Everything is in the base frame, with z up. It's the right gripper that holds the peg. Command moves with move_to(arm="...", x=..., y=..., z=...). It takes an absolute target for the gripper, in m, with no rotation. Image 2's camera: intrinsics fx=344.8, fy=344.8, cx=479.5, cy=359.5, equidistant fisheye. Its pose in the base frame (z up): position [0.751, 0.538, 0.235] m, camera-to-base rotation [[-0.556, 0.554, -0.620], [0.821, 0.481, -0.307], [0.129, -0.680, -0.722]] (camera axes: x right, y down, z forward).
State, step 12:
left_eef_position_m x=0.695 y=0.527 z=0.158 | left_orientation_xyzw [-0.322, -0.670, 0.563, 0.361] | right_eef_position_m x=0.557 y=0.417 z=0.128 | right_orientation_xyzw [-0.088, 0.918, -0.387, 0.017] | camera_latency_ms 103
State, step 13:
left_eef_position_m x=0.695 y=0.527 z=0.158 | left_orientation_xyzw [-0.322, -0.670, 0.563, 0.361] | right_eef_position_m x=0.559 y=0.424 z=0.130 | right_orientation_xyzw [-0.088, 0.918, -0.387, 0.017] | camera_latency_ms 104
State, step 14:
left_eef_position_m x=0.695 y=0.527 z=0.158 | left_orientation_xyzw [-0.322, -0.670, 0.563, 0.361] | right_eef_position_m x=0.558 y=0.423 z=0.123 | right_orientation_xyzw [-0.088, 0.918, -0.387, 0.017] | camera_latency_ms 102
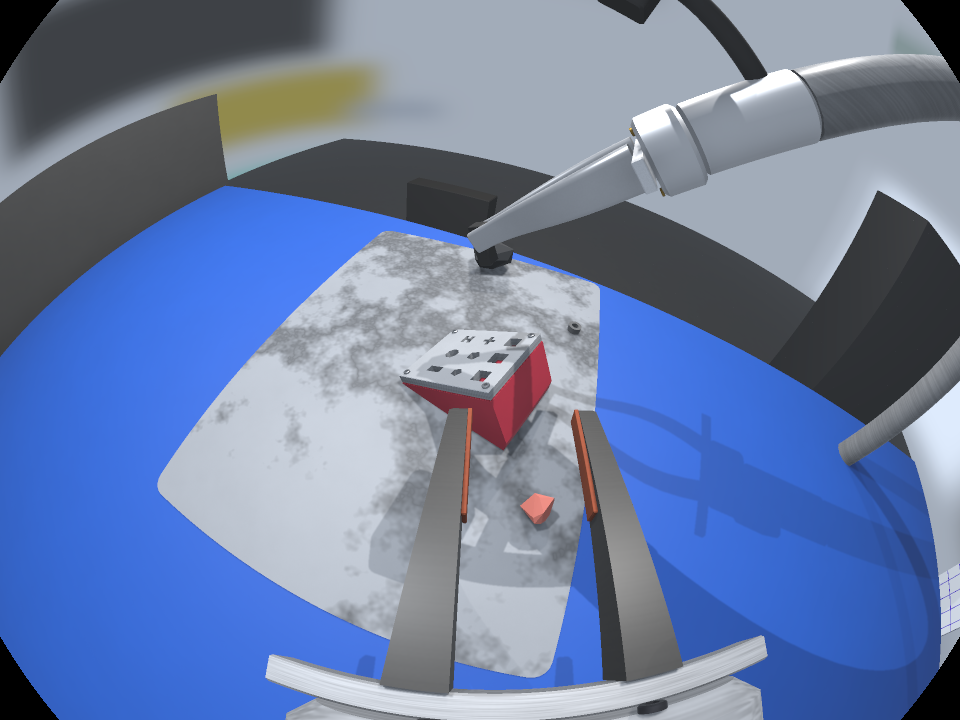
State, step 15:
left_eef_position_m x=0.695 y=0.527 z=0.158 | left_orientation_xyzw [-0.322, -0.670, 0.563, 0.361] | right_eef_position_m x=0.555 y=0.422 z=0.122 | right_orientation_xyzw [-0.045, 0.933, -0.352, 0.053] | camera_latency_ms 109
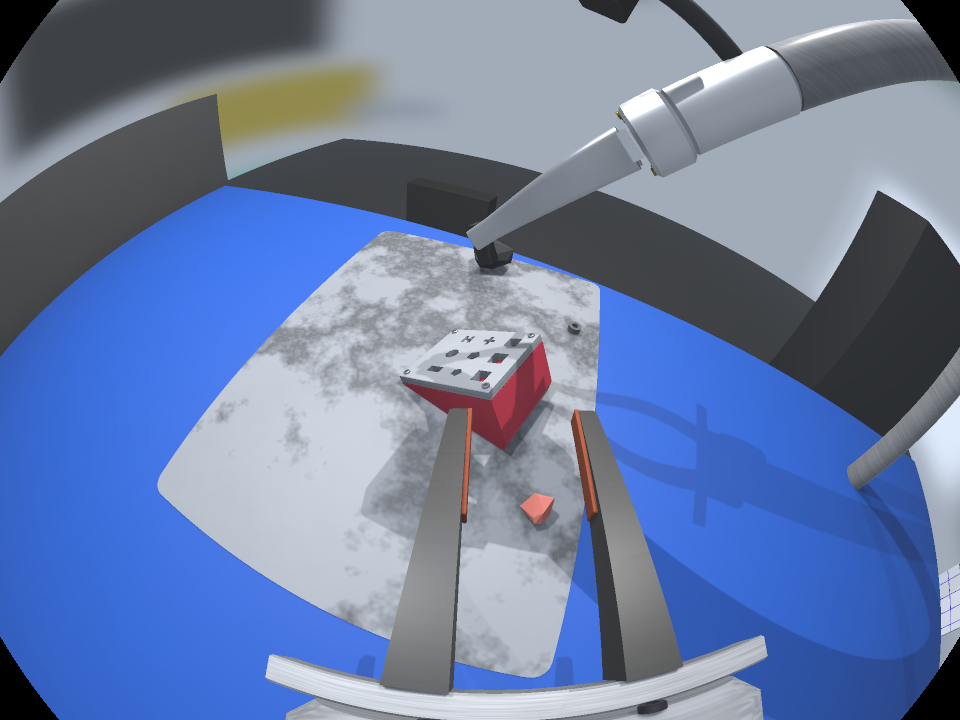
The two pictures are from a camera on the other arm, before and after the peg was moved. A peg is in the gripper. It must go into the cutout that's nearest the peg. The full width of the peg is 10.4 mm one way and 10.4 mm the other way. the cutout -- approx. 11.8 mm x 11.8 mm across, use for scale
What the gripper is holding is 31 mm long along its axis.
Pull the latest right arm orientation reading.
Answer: [-0.045, 0.933, -0.352, 0.053]
